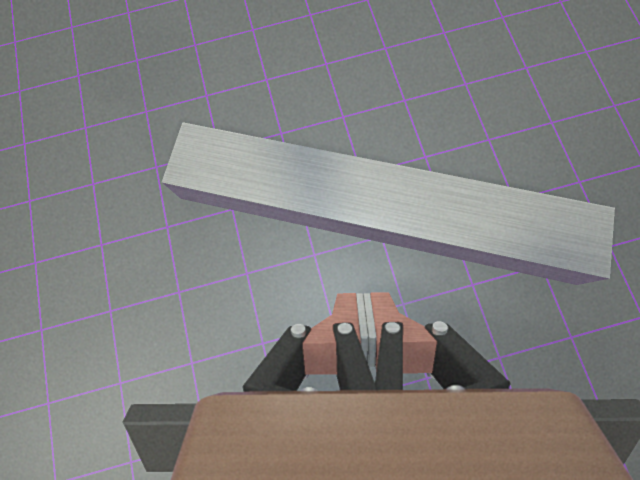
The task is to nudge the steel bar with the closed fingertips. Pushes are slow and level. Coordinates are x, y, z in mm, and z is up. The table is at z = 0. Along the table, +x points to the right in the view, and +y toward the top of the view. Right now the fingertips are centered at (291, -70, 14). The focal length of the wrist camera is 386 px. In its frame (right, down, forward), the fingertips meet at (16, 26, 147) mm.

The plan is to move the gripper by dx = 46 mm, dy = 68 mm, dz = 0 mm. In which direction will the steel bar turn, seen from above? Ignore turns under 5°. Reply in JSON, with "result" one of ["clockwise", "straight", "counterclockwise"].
{"result": "counterclockwise"}

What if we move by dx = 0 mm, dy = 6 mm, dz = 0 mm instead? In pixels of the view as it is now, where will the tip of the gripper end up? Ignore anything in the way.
(362, 291)
